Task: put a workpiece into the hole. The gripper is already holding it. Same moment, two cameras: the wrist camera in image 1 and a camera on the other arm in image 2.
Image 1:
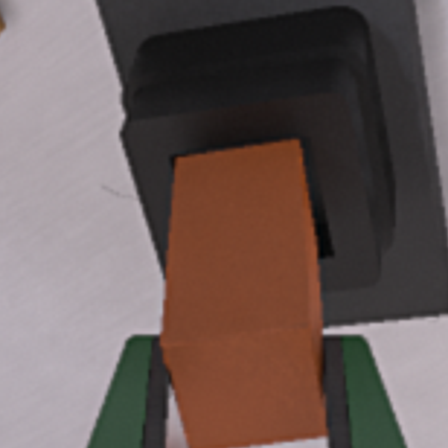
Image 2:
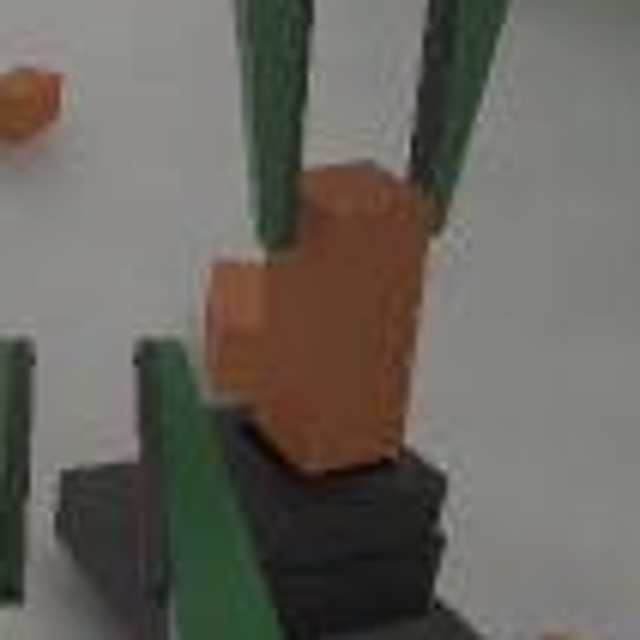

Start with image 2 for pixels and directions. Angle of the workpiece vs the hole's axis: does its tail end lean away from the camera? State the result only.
no
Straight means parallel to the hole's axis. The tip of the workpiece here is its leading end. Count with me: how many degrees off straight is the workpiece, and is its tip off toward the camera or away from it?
4 degrees, away from the camera.
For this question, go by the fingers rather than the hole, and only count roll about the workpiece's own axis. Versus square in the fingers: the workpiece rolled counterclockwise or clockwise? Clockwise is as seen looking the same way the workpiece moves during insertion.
counterclockwise
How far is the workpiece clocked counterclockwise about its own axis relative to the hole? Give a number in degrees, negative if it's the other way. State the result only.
-2
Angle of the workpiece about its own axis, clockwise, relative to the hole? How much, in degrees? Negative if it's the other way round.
2
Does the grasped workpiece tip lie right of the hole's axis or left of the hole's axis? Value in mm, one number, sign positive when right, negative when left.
2.0
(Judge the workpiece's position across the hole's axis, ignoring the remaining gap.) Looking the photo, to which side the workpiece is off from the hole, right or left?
Right
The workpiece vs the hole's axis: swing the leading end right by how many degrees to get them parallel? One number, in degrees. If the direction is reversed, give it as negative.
-5
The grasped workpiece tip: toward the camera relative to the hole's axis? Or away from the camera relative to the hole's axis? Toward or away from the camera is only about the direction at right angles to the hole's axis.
toward
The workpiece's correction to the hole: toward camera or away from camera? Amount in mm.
Away from camera, 2.7 mm.
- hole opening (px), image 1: (253, 207)
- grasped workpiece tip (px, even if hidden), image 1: (247, 200)
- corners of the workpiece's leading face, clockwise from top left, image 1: (179, 158), (296, 140), (312, 239), (202, 256)
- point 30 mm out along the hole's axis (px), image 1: (230, 322)
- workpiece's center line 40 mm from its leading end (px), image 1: (247, 359)
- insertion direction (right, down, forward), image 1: [0.11, -0.63, 0.77]
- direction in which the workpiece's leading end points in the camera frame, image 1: [0.00, -0.62, 0.79]
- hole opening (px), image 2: (313, 446)
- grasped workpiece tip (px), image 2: (326, 439)
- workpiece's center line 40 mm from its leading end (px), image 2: (347, 225)
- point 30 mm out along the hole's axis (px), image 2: (344, 290)
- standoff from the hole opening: 3.2 mm
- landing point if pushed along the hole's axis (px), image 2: (323, 455)
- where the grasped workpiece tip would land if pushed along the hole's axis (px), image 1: (250, 189)
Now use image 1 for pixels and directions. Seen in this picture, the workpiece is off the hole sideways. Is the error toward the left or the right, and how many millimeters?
Toward the left, 1.1 mm
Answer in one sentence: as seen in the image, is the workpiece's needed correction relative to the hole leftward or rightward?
Its needed correction is rightward.
